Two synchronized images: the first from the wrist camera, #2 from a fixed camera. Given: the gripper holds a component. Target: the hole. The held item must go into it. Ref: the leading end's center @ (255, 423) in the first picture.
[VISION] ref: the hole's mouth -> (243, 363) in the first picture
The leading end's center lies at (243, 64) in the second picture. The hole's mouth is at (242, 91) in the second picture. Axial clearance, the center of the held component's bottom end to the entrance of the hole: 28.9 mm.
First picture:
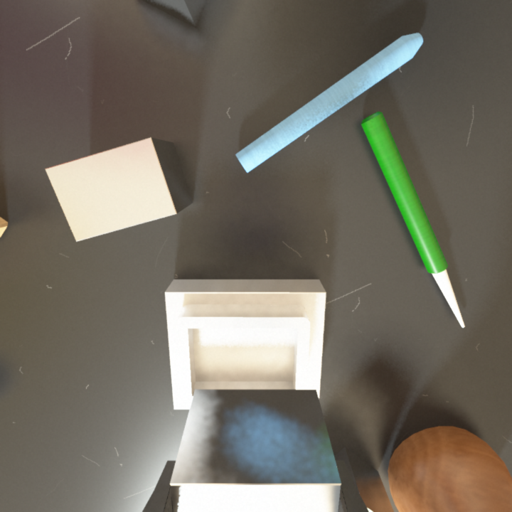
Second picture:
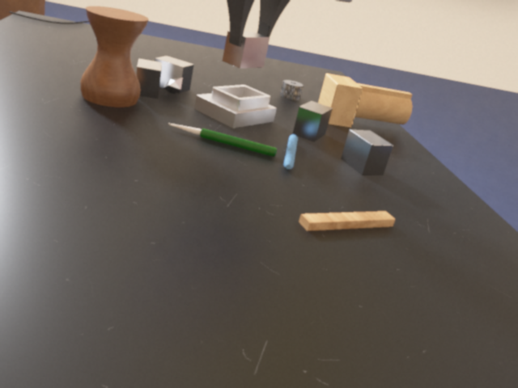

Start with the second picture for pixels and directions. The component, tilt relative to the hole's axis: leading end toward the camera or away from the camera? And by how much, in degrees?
0°
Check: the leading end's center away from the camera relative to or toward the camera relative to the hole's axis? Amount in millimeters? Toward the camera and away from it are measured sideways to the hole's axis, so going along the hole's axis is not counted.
Toward, 2.5 mm
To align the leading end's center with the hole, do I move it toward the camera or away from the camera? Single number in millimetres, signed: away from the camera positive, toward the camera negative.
2.5
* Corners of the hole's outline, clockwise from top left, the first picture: (187, 328), (298, 328), (295, 396), (191, 396)
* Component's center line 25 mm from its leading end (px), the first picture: (255, 502)
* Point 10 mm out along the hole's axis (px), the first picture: (242, 379)
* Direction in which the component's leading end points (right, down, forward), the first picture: [0.00, -0.27, 0.96]
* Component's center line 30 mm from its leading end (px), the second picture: (248, 35)
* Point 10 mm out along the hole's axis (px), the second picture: (244, 82)
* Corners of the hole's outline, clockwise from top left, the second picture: (217, 88), (244, 86), (265, 95), (239, 97)
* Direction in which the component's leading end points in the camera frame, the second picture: [-0.21, 0.88, 0.42]
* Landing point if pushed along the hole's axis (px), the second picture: (237, 91)
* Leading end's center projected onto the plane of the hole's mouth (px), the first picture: (255, 367)
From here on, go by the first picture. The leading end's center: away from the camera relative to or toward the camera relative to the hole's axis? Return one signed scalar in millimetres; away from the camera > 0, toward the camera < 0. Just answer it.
1.9
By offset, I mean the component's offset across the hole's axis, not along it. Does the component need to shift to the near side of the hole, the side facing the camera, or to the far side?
near
